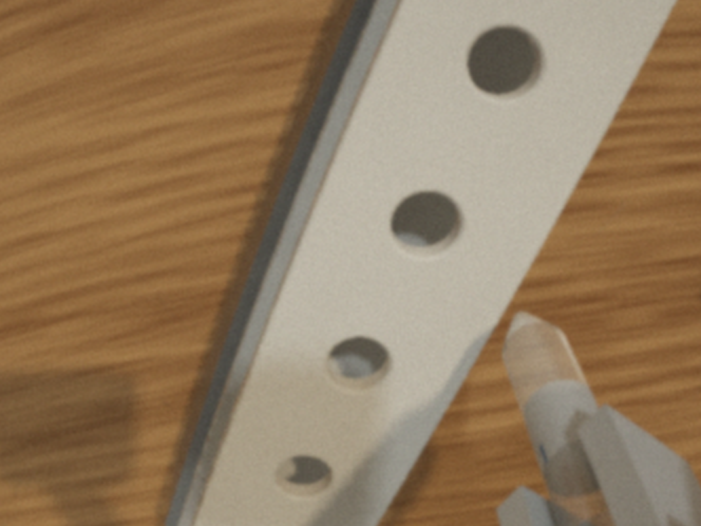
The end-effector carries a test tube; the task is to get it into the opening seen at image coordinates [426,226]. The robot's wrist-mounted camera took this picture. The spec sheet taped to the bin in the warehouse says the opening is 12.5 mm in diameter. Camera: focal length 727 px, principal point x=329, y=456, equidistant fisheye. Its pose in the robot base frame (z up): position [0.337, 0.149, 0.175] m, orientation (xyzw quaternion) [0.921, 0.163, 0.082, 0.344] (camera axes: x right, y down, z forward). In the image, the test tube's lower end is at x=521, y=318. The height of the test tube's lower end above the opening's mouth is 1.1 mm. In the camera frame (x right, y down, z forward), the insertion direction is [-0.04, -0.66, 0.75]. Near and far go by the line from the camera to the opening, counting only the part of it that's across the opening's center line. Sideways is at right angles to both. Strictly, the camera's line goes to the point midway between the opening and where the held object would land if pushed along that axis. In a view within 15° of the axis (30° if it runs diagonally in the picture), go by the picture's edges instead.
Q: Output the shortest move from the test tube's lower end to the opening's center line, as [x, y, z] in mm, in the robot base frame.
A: [-24.5, 10.0, 0.0]
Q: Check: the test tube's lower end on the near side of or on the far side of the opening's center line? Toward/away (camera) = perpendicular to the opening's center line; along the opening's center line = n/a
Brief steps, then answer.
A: Tip at x=521, y=318, opening at x=426, y=226
Gap along the axis ≈ 1.1 mm
Pushed straight in, it lands at x=519, y=315
Its miss has a component of 119.5 px to the far side
Scale that way ≈ 4.79 px/mm
Offset = 119.5 / 4.79 = 24.9 mm
Final answer: Far side
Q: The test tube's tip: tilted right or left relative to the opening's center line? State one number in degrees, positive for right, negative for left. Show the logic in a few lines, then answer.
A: Tip at x=521, y=318
50 mm back along its center line: x=598, y=513
If it were straight, that would be at x=606, y=507
The difference has a component of 9.2 px left
At about 7.15 px/mm, that's 9.2 / 7.15 = 1.3 mm
Its back end leans asin(1.3 / 50) = 1° that way, so its tip points right
Final answer: 1
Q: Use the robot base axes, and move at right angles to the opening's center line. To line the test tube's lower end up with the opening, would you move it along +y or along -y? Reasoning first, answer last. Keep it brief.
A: Move right ≈ -8.8 mm, along [0.66, 0.75, 0.00]
Move to the far side ≈ -25.0 mm, along [0.75, -0.66, 0.00]
y: -8.8 × 0.75 + -25.0 × -0.66 = 9.9 mm
Final answer: +y
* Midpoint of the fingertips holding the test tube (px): x=592, y=481
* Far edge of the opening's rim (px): x=440, y=254
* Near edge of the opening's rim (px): x=411, y=196
